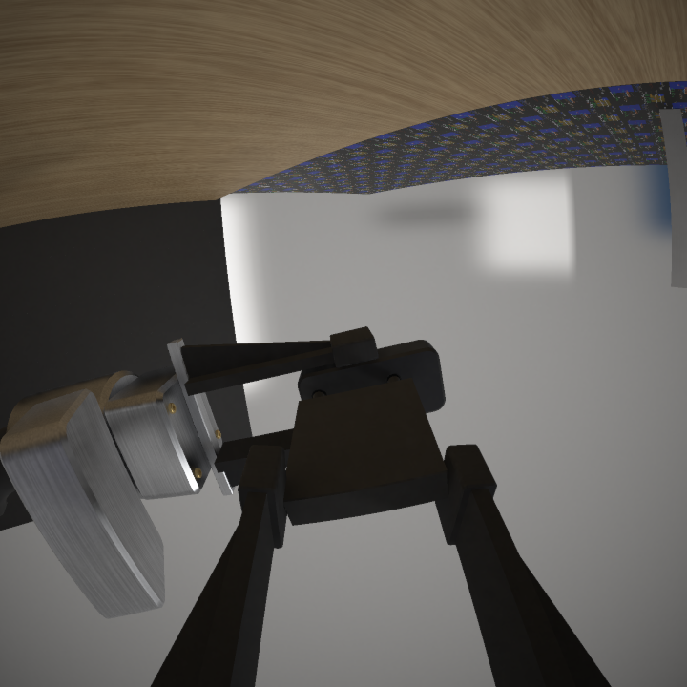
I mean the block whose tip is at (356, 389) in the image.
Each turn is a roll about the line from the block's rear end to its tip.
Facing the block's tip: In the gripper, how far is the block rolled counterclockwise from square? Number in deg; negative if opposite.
-14
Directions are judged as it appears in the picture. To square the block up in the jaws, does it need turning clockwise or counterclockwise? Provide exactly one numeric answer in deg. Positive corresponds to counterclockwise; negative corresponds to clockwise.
-14
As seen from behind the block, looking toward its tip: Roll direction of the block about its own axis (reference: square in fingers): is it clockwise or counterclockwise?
counterclockwise
